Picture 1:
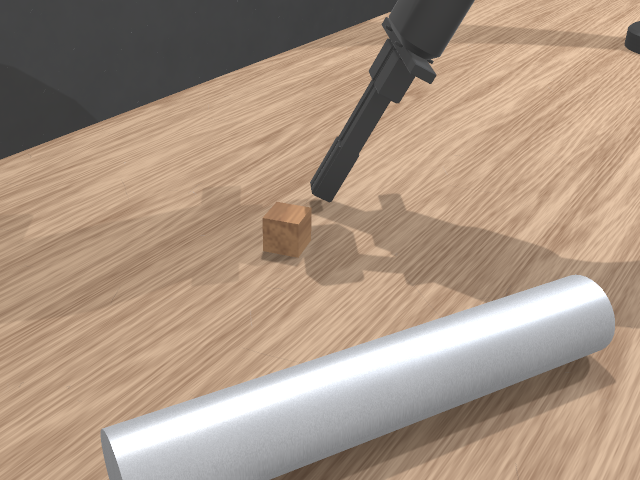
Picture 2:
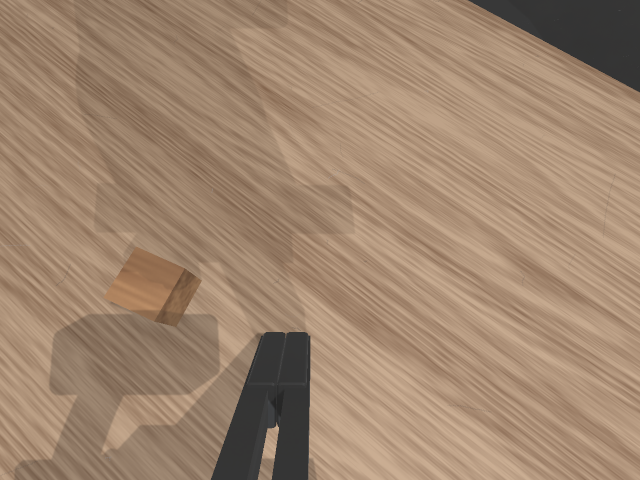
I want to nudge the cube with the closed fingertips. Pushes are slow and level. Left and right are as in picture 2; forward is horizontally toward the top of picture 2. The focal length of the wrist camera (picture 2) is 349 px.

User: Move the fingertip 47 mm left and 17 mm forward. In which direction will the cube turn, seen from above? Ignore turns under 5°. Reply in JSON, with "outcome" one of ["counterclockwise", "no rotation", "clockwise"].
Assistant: {"outcome": "clockwise"}

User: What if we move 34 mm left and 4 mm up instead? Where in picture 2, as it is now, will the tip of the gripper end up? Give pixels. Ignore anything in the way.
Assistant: [191, 348]

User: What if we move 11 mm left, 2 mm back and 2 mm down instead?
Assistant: [257, 356]
